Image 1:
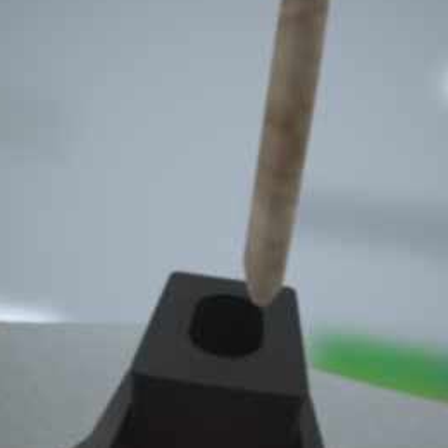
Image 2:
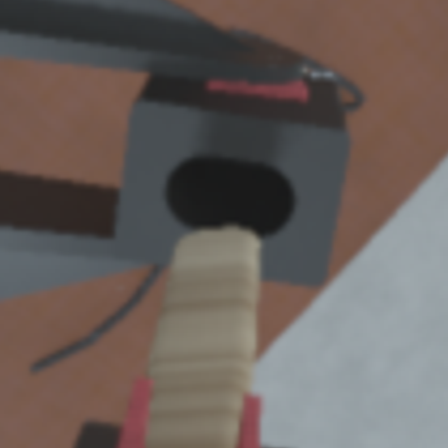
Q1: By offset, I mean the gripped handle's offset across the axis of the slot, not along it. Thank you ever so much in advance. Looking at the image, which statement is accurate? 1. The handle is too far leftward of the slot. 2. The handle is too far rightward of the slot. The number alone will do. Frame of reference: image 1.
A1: 2
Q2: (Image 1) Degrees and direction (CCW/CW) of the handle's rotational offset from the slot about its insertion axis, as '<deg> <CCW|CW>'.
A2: 14 CCW
